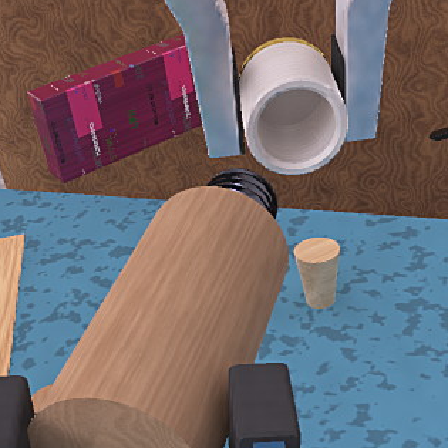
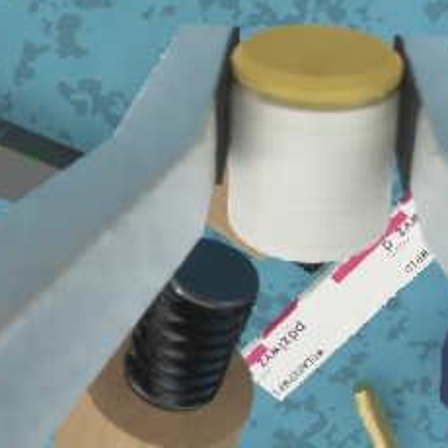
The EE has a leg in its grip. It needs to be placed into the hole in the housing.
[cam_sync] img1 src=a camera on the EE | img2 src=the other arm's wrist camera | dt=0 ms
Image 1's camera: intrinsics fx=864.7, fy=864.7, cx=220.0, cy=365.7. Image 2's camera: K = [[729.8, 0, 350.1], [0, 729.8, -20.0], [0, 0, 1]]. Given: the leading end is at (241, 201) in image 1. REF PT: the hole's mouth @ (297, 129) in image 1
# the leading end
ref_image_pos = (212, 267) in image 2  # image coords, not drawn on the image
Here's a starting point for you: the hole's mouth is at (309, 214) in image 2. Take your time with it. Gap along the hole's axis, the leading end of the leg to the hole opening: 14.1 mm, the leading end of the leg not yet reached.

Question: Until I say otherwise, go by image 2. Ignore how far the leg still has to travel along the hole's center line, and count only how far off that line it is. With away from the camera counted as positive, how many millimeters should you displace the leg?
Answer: -8 mm
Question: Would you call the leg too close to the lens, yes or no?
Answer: No
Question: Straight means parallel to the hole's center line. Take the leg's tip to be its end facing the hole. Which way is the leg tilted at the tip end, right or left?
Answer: Right
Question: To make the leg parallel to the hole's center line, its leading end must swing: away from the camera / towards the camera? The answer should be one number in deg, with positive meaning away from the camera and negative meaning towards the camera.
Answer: -1.9
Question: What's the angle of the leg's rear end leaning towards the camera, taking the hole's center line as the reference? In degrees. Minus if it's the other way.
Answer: +1.9
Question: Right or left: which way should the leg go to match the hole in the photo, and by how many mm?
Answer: Right, 13 mm
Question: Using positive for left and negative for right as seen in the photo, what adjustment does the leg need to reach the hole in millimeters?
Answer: -13 mm
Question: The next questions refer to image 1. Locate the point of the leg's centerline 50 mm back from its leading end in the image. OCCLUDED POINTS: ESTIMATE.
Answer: (170, 352)
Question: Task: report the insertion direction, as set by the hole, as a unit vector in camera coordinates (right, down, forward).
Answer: [-0.07, -0.65, 0.75]
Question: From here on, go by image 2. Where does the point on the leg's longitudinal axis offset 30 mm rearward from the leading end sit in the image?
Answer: (149, 430)
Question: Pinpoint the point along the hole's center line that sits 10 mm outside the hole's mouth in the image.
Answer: (305, 277)
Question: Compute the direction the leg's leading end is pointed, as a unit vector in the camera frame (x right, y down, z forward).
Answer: [0.37, -0.91, -0.17]
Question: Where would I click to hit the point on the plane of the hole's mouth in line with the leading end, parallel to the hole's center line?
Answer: (214, 183)
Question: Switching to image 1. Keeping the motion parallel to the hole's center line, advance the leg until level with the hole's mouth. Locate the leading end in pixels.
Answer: (236, 168)
